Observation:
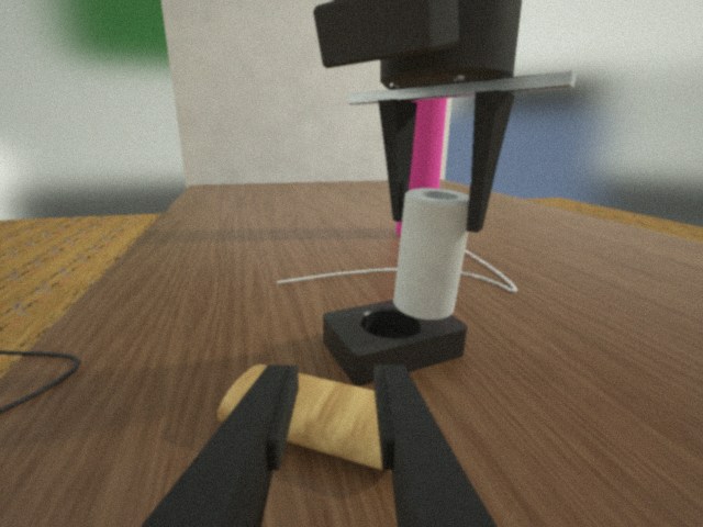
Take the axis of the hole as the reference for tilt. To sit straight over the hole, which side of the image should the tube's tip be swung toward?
Right
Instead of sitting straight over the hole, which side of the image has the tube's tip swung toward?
Left
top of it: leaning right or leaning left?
right
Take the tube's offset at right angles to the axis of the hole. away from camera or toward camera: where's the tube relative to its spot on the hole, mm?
away from camera, 4 mm
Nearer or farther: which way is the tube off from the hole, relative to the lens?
Farther
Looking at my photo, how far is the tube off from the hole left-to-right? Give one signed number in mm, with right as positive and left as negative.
+20 mm
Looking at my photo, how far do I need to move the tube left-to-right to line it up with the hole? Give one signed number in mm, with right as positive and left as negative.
-20 mm
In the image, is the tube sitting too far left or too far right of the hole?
Right
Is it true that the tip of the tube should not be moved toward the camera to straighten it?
No
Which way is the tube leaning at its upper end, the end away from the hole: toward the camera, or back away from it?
Toward the camera
